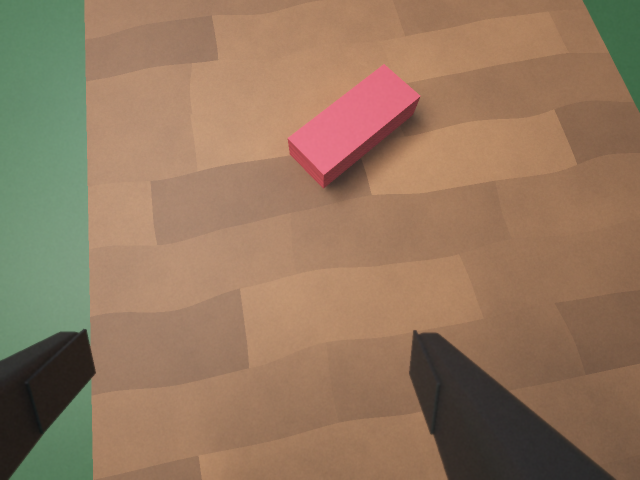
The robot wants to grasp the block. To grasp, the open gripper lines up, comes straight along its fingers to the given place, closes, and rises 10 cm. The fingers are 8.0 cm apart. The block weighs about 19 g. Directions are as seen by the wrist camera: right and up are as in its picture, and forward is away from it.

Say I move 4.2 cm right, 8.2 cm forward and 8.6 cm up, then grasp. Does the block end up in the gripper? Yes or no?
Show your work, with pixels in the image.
Open fingertips: (286, 116) and (457, 117)
Their height above the table: 0.9 cm
Way in: clear.
The fingers overlap it by 1.1 cm from their tips.
Width at the pads: 4.6 cm
Once gripped, the pads press on it head-on.
Weight: about 19 g
Center of mass: (353, 125)
The pads can hold that.
Answer: Yes

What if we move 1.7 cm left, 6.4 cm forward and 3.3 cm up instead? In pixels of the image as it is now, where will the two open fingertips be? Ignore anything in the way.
(143, 227) and (333, 228)
